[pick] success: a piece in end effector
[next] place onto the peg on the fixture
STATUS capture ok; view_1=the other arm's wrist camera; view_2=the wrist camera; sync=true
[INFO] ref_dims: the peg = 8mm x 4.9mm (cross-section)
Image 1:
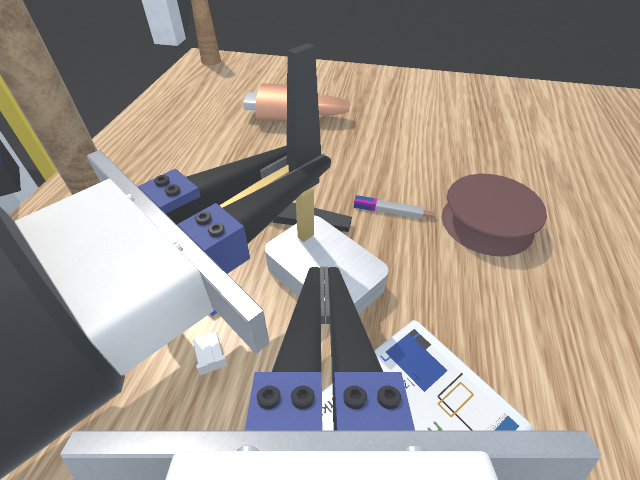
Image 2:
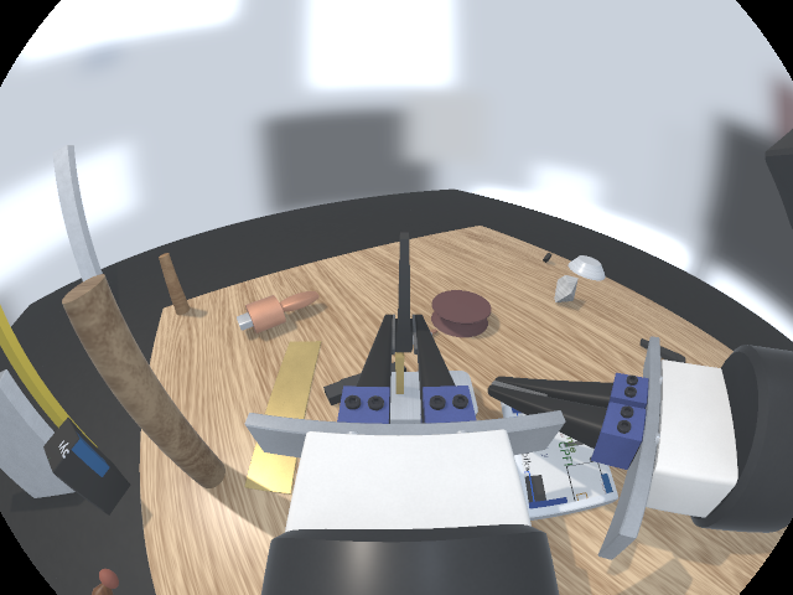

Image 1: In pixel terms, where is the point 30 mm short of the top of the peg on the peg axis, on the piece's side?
[303, 136]
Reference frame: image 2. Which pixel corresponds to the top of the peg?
[399, 351]
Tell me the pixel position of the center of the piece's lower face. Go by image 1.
[304, 183]
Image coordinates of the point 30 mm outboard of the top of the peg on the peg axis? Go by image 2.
[399, 306]
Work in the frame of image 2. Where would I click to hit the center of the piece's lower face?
[403, 345]
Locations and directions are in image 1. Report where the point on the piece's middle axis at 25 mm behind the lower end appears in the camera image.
[303, 137]
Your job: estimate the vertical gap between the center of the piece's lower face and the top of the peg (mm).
5.7
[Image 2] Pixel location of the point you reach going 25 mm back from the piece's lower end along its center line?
[404, 307]
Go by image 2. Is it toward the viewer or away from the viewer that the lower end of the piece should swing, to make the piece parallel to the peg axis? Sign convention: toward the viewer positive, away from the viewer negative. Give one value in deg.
0
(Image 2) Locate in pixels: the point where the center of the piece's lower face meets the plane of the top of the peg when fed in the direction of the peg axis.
[403, 353]
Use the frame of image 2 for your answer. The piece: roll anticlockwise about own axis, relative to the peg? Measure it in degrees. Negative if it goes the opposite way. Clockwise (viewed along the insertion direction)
0
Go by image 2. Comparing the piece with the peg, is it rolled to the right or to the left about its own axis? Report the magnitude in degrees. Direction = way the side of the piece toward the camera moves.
0 deg
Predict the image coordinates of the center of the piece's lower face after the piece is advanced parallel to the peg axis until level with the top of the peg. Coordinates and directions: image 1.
[304, 193]
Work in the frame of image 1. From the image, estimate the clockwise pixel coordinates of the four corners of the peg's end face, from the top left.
[298, 191], [306, 186], [310, 188], [302, 193]
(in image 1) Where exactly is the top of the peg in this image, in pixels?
[304, 189]
